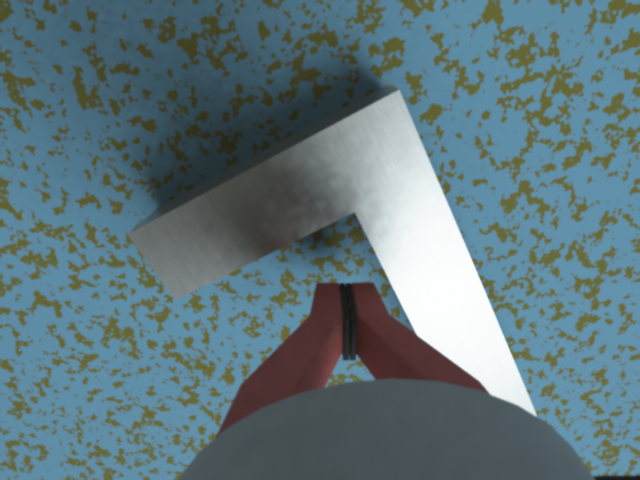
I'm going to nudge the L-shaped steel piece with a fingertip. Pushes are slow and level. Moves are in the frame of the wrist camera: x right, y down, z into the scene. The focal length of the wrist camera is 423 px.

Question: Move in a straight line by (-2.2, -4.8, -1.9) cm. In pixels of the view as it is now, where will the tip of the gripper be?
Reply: (270, 145)

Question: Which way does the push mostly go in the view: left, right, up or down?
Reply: up

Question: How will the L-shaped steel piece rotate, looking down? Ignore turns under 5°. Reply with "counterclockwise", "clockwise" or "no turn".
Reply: clockwise

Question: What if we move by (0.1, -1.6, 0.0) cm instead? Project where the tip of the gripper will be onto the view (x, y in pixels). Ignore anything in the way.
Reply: (346, 254)

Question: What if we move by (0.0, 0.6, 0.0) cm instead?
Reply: (344, 320)

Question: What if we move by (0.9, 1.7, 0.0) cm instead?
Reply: (372, 353)

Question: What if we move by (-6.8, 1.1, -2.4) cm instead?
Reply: (102, 355)
